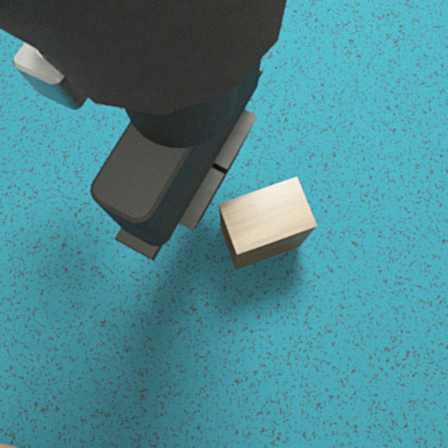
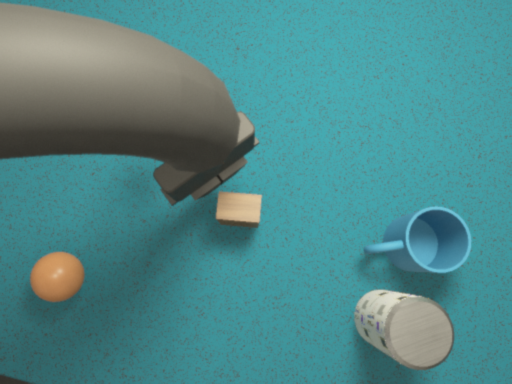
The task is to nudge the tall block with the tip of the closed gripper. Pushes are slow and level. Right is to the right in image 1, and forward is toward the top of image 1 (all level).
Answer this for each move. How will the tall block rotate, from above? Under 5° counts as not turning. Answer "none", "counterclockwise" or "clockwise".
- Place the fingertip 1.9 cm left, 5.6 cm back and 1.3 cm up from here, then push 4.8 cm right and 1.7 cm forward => counterclockwise
